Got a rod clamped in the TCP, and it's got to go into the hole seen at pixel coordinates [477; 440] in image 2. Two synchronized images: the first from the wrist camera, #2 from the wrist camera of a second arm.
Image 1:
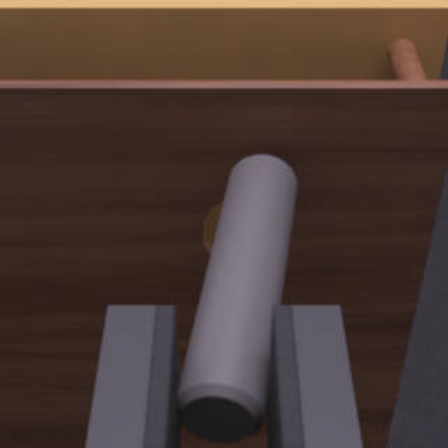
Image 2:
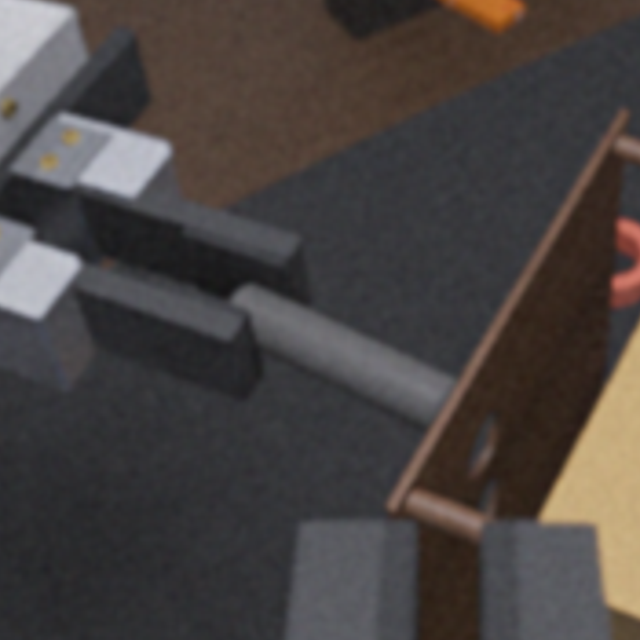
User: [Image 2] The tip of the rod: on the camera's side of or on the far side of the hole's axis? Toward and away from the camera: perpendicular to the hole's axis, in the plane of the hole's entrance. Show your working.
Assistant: Image 2: tip at (452, 412), hole at (477, 440)
Image 1: tip at (263, 181), hole at (241, 231)
Let g be the gap along the axis, d the offset away from image 2's camera, and s the offset downward in image 2
s ≈ -3.4 mm
In image 2 it looks 6.1 mm out along the axis: 0.97 g - 0.25 d = 6.1
In image 1 it looks -8.2 mm out along the axis: 0.57 g + 0.69 d + 0.45 s = -8.2
Solving: g = 3.1 mm, d = -12.3 mm
Final answer: camera's side
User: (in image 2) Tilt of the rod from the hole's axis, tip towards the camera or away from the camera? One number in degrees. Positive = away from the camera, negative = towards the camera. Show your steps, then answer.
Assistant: Tip at (452, 412)
30 mm back along its center line: (325, 350)
If it were straight, that would be at (312, 361)
The difference has a component of 6.8 px away from the camera
At about 1.9 px/mm, that's 6.8 / 1.9 = 3.6 mm
Its back end leans asin(3.6 / 30) = 7° that way, so its tip points towards the camera
Final answer: -7
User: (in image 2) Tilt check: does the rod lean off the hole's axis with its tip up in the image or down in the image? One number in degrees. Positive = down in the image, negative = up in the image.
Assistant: 5
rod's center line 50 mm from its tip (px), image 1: (220, 407)
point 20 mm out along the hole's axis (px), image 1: (243, 302)
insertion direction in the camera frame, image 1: [0.00, -0.71, 0.71]
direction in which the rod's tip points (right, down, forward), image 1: [0.14, -0.74, 0.66]
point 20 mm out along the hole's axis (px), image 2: (385, 406)
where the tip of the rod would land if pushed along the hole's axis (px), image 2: (467, 418)
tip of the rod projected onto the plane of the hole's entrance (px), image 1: (263, 171)
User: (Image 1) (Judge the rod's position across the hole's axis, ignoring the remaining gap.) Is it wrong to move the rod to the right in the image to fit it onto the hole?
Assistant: Yes
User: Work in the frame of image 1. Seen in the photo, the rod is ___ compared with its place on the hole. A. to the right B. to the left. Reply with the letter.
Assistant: A
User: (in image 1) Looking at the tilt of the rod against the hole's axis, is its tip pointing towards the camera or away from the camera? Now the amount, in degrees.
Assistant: towards, 3°
